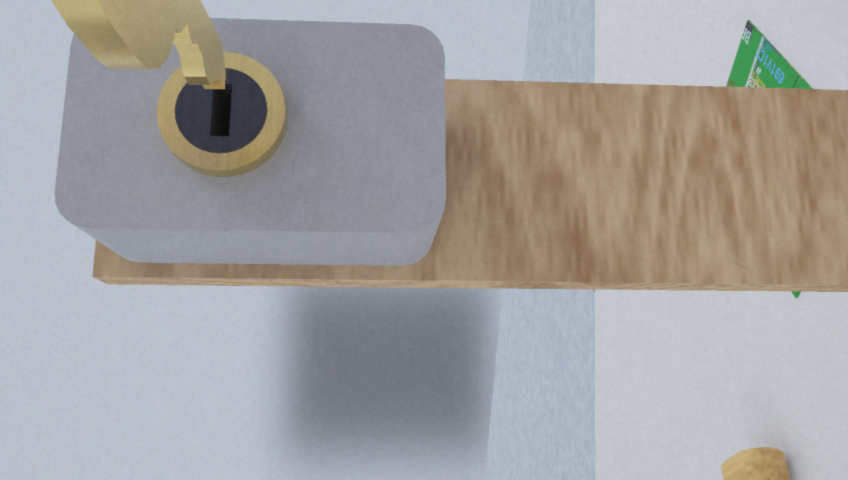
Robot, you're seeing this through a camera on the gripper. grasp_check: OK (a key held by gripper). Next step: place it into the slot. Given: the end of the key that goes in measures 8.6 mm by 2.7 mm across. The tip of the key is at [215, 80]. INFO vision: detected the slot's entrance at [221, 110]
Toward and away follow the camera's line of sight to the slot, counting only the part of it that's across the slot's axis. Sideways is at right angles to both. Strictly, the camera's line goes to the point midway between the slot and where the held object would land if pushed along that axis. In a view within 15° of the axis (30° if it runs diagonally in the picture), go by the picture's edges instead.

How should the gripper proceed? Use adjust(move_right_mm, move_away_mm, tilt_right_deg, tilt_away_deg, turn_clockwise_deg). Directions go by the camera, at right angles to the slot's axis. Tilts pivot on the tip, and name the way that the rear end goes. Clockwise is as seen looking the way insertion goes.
adjust(-1.1, 3.5, 3, -2, 0)
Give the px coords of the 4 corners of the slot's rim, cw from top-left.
[213, 83], [232, 84], [229, 136], [210, 136]
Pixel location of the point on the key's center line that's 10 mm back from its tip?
[195, 46]
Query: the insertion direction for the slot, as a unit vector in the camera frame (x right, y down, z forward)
[-0.07, 0.22, 0.97]
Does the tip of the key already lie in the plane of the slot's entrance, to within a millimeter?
No
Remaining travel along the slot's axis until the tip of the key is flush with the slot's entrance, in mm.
17.3 mm
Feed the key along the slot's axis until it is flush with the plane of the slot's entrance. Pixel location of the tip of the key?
[236, 125]
